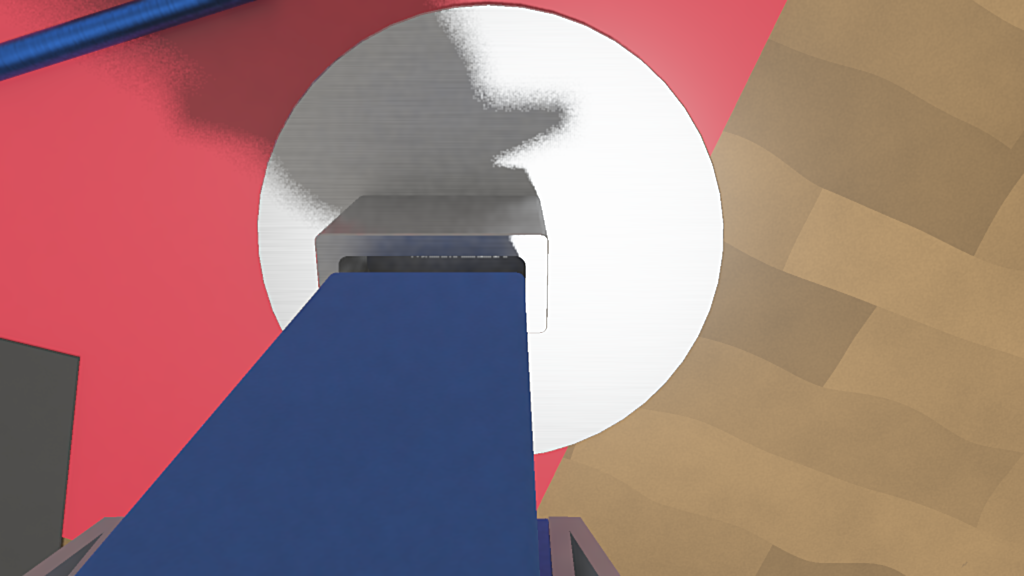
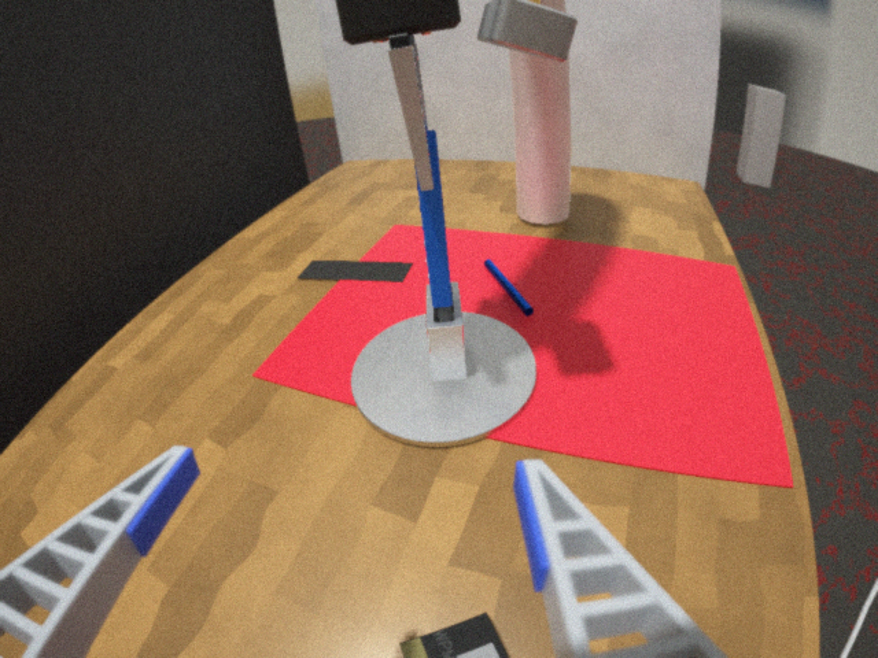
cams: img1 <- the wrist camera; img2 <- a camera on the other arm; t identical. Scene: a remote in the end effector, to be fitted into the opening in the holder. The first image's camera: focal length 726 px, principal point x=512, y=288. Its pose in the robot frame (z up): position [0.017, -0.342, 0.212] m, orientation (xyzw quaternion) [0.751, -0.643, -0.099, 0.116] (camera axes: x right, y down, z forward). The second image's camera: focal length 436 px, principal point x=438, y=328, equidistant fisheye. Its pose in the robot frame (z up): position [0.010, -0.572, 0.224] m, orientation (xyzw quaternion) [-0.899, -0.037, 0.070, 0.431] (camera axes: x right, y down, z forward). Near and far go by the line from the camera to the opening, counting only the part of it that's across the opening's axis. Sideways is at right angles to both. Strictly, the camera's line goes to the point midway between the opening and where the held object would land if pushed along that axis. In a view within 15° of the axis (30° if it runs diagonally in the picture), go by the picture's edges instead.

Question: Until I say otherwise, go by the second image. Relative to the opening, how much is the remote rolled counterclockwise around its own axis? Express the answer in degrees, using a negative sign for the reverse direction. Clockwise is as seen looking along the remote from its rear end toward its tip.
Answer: 0.0
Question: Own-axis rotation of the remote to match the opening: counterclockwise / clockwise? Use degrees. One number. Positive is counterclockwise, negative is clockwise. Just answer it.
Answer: 0.0
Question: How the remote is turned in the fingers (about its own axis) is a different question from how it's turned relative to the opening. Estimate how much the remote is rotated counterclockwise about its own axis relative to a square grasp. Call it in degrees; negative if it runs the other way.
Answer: 0.0
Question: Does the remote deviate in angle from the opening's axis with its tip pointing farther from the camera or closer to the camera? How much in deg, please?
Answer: 0.1° closer
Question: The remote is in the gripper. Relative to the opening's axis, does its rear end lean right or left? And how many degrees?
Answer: 0.0°
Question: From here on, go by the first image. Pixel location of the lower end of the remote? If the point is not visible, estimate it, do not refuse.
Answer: x=427, y=299
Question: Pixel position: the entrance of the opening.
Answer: x=432, y=285
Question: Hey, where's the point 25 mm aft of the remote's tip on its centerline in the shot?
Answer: x=412, y=343
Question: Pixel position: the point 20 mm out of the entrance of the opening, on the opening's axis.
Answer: x=422, y=314
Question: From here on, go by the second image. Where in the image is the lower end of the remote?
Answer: x=441, y=290
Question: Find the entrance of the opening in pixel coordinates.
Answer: x=443, y=303
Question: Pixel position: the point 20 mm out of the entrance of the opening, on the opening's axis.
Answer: x=440, y=278
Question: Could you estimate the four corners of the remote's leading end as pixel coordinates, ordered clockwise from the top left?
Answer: x=433, y=275, x=448, y=274, x=451, y=306, x=434, y=308
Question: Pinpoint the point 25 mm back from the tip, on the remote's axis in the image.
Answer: x=438, y=257
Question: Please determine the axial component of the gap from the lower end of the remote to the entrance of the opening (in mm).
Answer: 10.5
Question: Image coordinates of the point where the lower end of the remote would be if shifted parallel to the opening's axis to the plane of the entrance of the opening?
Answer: x=443, y=303
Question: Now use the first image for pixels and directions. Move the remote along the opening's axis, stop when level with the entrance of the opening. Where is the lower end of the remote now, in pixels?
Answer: x=432, y=285
